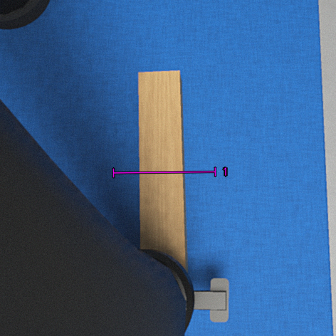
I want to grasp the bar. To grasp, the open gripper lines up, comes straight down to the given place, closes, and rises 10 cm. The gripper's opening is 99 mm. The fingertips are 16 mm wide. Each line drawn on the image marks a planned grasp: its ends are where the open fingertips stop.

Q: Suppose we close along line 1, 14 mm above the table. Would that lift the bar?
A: Yes.
